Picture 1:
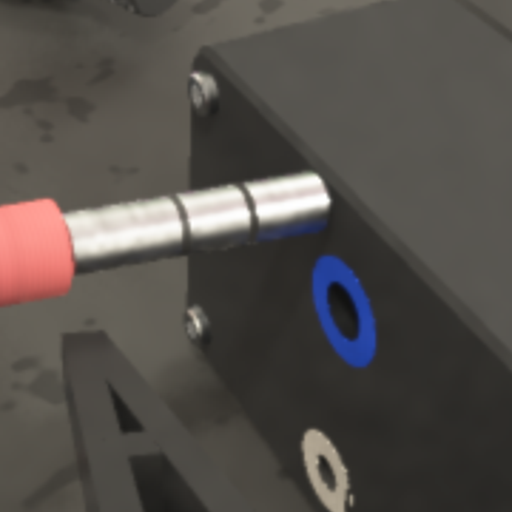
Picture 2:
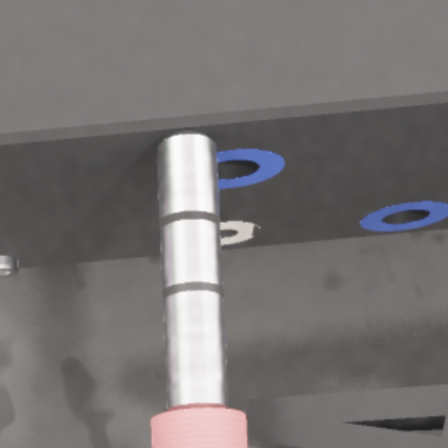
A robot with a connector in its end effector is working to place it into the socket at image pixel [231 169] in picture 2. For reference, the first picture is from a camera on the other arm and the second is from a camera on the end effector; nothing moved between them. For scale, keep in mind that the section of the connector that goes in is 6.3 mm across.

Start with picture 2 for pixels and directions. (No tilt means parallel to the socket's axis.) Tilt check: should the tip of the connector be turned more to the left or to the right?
left
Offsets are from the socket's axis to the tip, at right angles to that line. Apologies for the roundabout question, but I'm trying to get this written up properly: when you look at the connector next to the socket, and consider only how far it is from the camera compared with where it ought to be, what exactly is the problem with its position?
It's too close to the camera
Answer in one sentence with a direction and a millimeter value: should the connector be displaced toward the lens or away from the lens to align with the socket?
It should be displaced 12 mm away from the lens.
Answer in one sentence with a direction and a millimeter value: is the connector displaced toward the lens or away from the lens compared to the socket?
It is displaced 12 mm toward the lens.
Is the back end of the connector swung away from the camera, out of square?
No
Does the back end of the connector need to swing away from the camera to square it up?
Yes
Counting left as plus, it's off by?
5 mm
